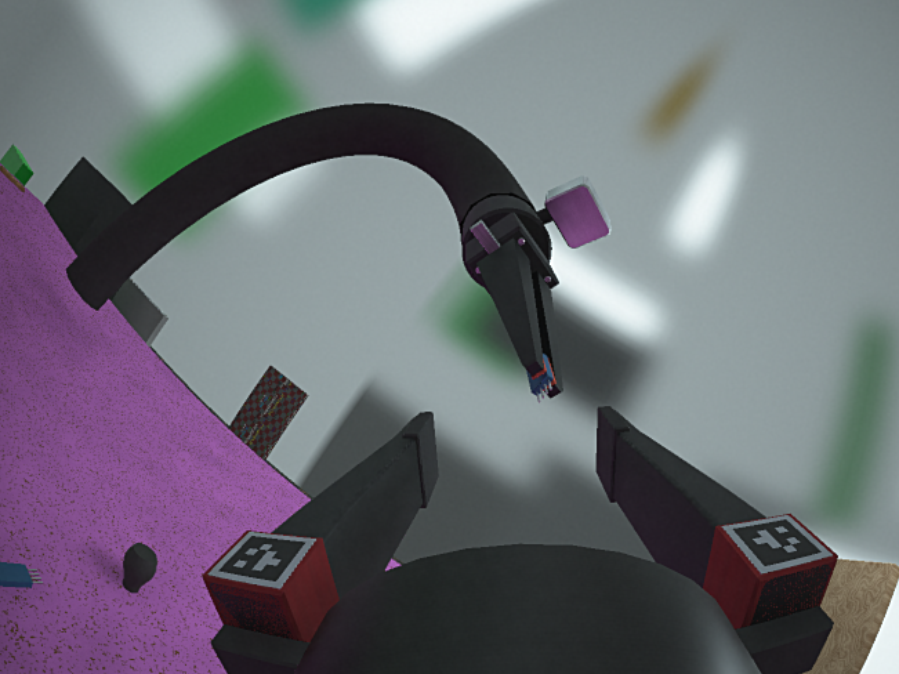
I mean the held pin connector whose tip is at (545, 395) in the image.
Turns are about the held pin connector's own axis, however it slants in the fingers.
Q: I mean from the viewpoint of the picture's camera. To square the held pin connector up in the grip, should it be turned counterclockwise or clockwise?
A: Clockwise
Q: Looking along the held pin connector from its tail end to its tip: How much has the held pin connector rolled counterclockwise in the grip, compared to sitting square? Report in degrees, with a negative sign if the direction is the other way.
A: -19
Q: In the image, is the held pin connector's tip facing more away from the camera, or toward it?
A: Toward
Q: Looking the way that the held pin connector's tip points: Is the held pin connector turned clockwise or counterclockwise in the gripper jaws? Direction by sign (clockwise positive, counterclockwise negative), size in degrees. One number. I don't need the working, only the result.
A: 19
